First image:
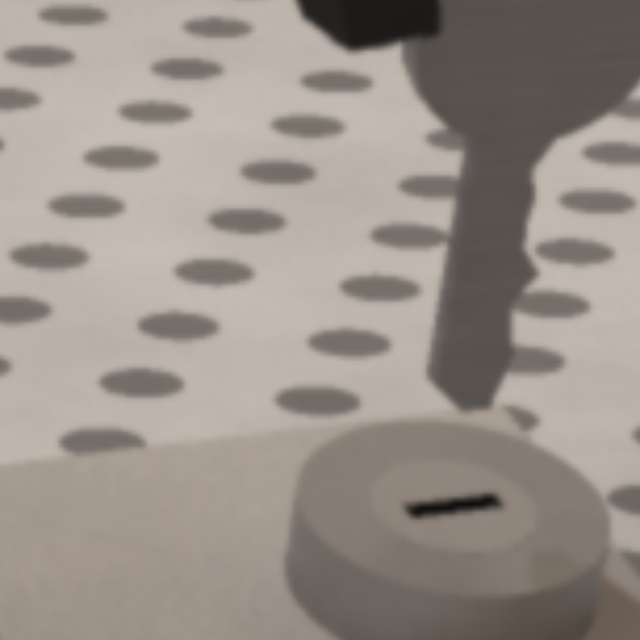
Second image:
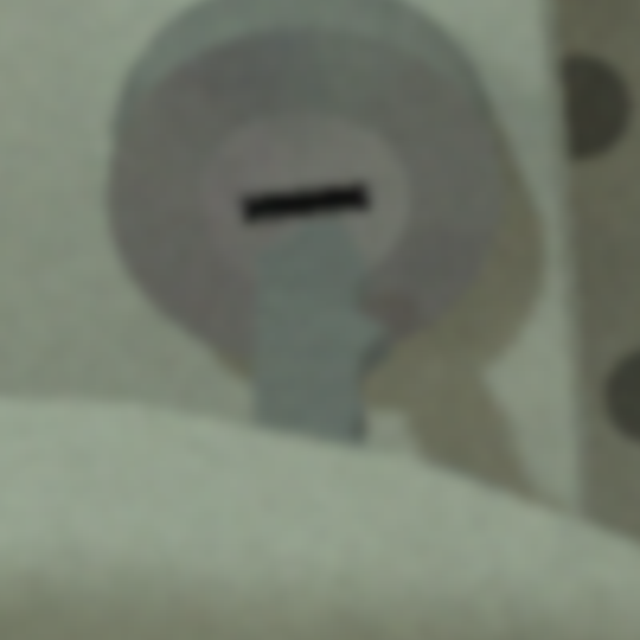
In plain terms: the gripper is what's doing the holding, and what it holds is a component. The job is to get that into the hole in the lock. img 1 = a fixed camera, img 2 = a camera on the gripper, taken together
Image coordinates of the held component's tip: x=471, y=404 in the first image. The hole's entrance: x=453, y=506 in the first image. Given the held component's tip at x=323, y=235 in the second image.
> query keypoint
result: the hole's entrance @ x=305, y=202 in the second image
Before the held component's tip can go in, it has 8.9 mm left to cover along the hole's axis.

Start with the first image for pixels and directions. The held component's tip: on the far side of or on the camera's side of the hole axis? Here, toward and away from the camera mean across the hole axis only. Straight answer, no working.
far side

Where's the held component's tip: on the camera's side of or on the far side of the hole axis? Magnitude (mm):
far side, 3.0 mm

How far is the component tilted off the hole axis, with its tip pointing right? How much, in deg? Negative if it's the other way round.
0.0

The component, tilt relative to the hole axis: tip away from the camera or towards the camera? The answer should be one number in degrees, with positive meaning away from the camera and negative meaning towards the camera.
0.0
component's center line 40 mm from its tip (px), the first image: x=540, y=6
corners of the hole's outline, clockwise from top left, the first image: x=401, y=505, x=494, y=493, x=505, y=507, x=412, y=519
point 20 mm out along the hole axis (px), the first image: x=487, y=314
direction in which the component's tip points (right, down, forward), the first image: [-0.09, 0.83, 0.54]
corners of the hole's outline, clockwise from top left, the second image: x=239, y=195, x=367, y=182, x=371, y=209, x=244, y=223
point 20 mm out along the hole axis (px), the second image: x=308, y=361
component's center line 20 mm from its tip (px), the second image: x=328, y=407
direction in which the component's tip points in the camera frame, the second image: [-0.10, -0.51, 0.85]
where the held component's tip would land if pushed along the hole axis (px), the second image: x=321, y=169
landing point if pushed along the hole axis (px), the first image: x=456, y=488

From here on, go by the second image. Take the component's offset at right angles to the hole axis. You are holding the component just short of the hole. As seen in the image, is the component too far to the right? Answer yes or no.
Yes
